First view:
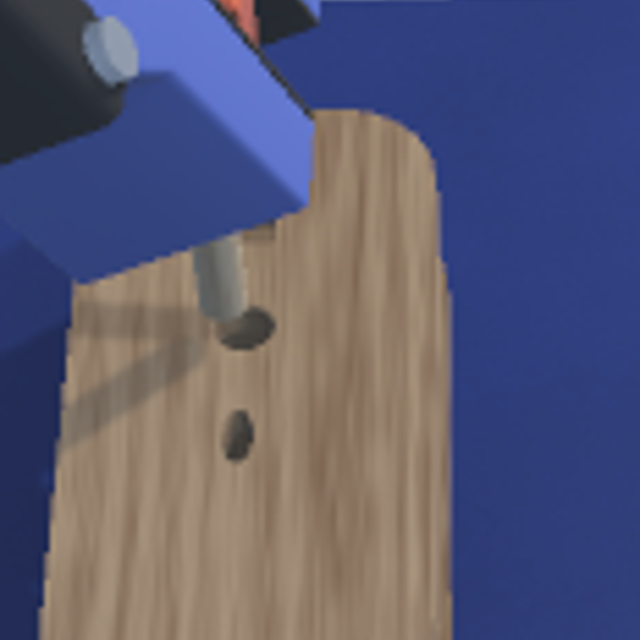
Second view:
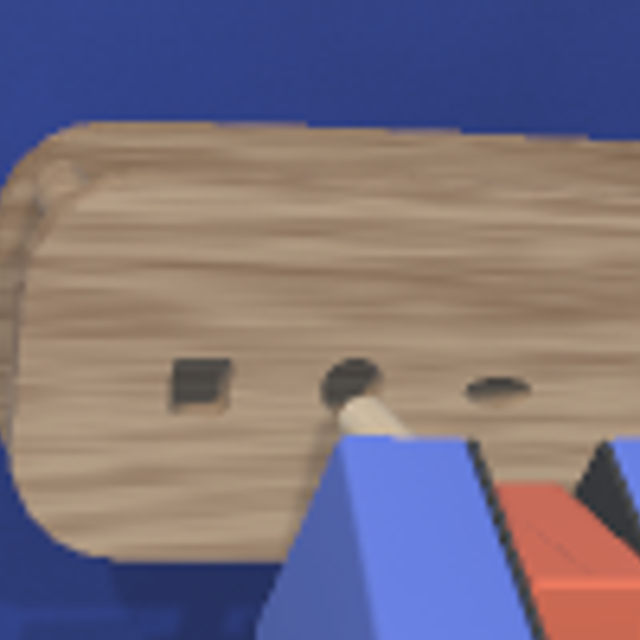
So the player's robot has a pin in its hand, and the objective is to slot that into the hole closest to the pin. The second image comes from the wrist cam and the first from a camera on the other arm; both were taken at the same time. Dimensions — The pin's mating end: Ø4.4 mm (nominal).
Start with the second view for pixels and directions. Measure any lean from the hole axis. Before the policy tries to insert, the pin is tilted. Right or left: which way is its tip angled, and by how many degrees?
Left, 4 degrees
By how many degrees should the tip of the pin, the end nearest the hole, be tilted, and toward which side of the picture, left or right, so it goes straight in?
4° to the right
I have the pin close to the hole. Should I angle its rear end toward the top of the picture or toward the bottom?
Bottom
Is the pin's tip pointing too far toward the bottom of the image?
Yes
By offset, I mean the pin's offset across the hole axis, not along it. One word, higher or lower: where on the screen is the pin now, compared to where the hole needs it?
lower
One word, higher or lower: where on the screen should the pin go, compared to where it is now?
higher
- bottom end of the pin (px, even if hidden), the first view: (224, 306)
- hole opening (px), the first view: (243, 327)
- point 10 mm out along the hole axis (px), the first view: (228, 250)
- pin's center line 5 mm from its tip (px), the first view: (219, 270)
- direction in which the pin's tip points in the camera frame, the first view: [-0.05, 0.56, 0.83]
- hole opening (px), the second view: (352, 390)
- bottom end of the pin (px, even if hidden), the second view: (360, 419)
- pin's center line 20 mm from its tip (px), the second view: (456, 515)
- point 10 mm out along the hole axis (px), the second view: (388, 439)
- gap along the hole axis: 3 mm
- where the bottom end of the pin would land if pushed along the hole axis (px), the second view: (350, 405)
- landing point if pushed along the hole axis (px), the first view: (228, 328)
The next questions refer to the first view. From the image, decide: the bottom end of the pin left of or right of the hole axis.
left
